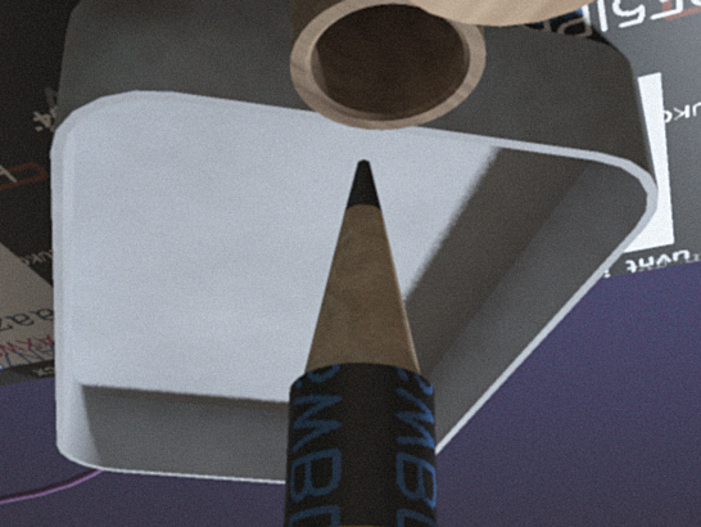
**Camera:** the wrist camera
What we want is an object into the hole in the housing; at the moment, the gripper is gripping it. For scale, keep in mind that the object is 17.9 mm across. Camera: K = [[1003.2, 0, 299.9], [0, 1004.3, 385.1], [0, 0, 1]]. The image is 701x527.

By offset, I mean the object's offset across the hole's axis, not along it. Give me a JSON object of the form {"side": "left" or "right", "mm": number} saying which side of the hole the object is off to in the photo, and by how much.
{"side": "left", "mm": 4}
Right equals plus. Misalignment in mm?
-4 mm
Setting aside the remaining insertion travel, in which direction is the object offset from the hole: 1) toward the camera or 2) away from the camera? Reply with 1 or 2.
2
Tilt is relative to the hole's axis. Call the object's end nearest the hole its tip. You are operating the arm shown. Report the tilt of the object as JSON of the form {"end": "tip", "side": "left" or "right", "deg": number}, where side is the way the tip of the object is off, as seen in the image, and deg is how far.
{"end": "tip", "side": "right", "deg": 2}
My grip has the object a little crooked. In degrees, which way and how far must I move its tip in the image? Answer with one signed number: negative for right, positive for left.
2°
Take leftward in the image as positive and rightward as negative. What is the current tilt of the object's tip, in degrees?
-2°
